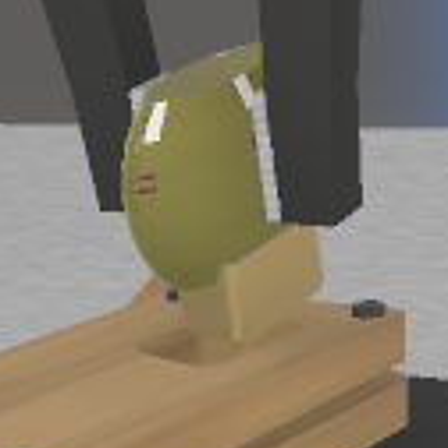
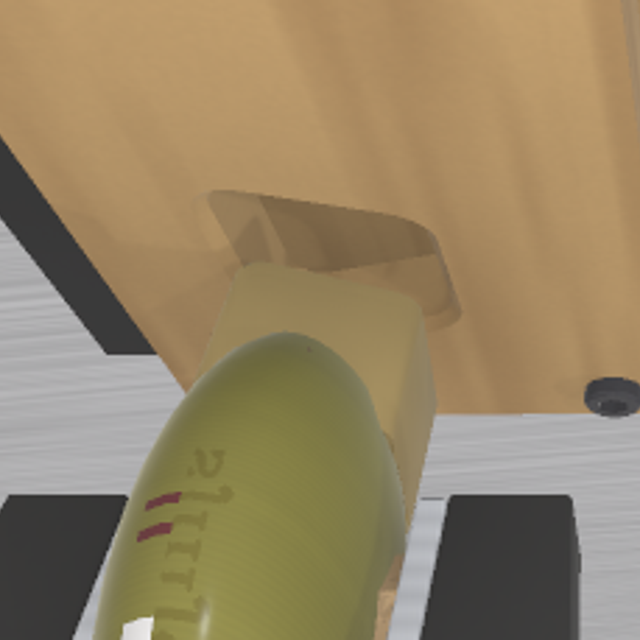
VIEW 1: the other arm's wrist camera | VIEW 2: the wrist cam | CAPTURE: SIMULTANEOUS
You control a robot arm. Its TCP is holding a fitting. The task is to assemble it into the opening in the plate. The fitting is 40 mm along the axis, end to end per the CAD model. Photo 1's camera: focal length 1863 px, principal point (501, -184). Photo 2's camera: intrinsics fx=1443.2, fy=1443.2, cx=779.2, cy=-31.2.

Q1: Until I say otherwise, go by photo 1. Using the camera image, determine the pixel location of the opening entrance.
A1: (212, 340)
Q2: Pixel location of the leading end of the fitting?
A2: (247, 311)
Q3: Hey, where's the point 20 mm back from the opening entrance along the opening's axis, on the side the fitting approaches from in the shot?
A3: (209, 209)
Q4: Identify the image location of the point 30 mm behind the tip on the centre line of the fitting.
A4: (221, 130)
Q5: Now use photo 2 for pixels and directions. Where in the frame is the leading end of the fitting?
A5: (346, 349)
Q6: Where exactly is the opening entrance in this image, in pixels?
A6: (339, 276)
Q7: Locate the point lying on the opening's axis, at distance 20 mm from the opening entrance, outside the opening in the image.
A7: (287, 512)
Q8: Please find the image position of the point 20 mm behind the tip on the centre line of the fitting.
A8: (284, 560)
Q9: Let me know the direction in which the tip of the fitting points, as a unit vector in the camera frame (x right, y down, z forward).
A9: [0.00, -0.60, 0.80]
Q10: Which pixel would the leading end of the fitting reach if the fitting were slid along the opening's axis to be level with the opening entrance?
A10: (351, 322)
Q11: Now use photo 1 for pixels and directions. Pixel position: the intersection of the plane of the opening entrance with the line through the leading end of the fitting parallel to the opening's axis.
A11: (248, 327)
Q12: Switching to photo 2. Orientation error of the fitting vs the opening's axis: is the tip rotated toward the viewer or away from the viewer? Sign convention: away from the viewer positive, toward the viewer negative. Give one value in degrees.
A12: 11
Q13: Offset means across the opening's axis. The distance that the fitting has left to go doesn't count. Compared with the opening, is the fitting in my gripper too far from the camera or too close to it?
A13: It's too far from the camera.
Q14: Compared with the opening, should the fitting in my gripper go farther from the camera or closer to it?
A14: It should go closer to the camera.
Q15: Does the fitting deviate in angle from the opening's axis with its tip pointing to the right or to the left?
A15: right
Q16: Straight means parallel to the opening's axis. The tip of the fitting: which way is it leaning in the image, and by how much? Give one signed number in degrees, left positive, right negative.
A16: -4°
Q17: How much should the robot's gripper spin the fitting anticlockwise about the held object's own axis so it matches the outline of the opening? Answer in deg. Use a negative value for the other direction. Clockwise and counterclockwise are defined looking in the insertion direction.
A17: 2
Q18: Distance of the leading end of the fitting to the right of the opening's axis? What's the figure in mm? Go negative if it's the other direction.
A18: 2
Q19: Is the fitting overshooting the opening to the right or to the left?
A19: right
